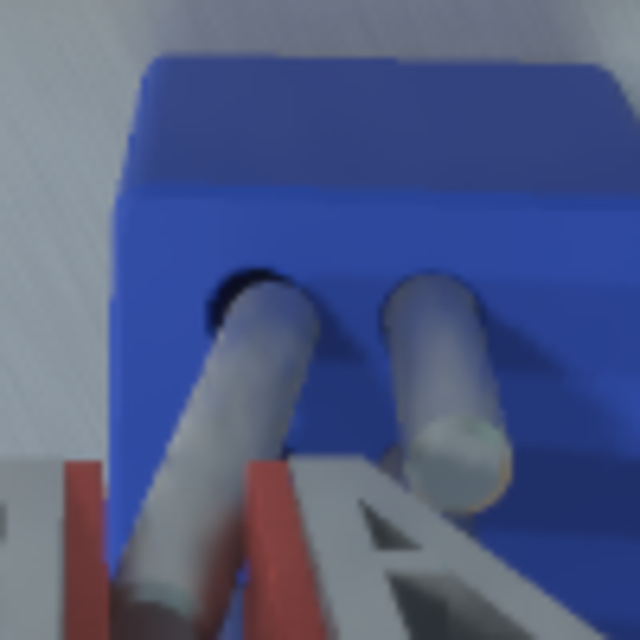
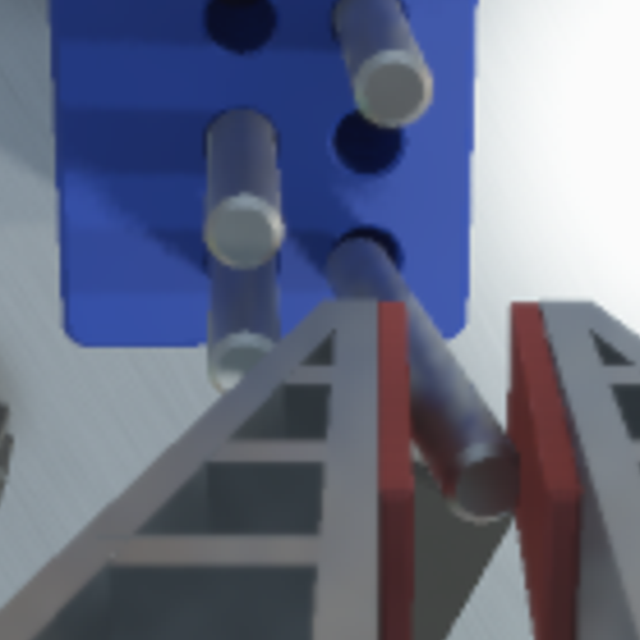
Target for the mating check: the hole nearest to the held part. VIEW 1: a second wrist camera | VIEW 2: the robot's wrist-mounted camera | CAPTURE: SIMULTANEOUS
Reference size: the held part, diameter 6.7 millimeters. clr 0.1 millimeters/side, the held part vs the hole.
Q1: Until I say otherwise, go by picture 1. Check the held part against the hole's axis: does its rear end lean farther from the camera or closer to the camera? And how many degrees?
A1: Farther, 0.7 deg
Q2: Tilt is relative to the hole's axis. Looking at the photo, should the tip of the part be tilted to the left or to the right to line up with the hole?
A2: To the left.
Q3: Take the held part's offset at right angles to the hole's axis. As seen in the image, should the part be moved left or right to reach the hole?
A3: Left
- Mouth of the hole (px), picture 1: x=258, y=316
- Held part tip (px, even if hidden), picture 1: x=274, y=322
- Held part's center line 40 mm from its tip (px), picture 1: x=186, y=551
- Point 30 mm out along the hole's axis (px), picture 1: x=255, y=471
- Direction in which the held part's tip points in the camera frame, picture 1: [0.20, -0.33, 0.92]
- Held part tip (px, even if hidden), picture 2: x=355, y=267
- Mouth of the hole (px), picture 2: x=365, y=260
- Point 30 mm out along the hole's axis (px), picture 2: x=390, y=374
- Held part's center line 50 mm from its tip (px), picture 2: x=482, y=476
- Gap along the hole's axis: 1.7 mm
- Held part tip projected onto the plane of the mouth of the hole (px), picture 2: x=354, y=261
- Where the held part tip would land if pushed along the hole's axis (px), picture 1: x=274, y=315
